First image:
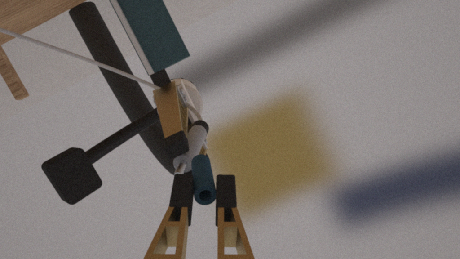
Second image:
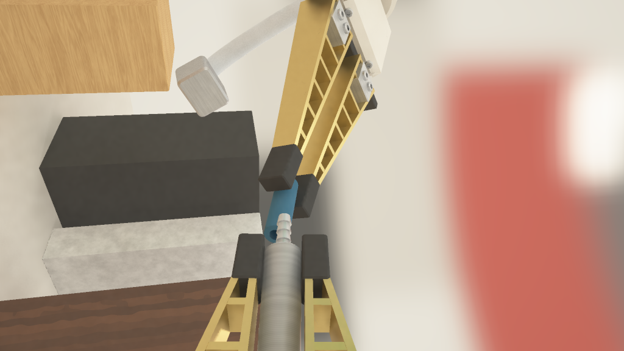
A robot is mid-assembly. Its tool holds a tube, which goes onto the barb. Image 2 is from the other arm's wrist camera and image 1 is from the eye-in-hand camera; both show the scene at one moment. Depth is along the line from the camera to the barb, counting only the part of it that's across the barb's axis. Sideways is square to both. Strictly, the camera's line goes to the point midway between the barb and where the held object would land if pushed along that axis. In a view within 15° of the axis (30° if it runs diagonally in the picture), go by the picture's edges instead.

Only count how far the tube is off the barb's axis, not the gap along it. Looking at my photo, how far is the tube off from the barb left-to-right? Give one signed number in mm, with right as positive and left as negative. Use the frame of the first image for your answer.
+8.1 mm
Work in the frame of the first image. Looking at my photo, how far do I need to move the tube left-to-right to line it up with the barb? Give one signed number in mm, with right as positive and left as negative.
-8.1 mm
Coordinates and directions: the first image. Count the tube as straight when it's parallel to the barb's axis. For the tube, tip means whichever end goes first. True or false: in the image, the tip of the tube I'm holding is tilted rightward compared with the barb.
False
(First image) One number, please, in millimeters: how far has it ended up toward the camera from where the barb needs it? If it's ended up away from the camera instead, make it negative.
+13.5 mm
